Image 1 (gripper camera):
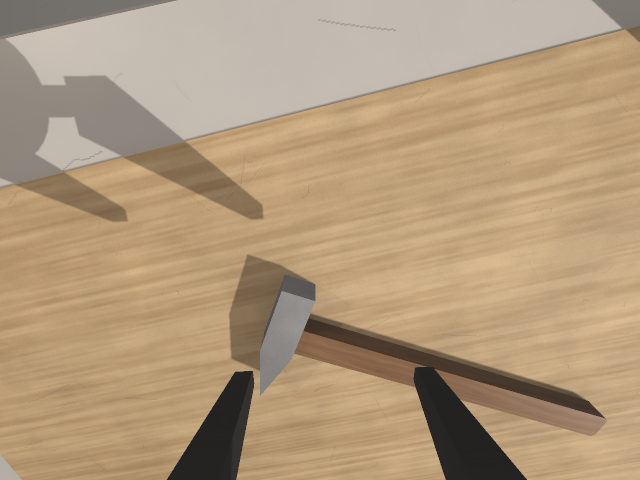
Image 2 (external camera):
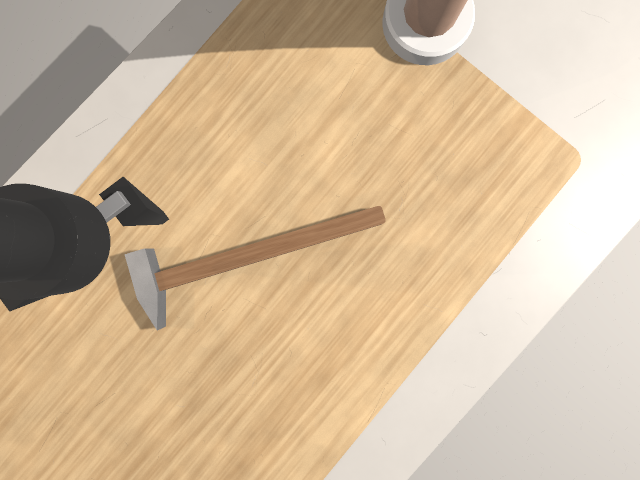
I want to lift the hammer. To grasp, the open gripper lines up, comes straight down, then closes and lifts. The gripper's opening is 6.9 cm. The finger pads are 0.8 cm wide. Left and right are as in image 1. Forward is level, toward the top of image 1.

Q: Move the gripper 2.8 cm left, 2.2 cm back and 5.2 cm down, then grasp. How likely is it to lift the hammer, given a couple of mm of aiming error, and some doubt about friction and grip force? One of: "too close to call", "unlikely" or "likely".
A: too close to call

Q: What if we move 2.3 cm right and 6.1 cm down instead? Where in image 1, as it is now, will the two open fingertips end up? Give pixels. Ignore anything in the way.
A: [309, 301] and [422, 298]

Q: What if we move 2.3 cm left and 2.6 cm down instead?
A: [216, 338] and [353, 335]
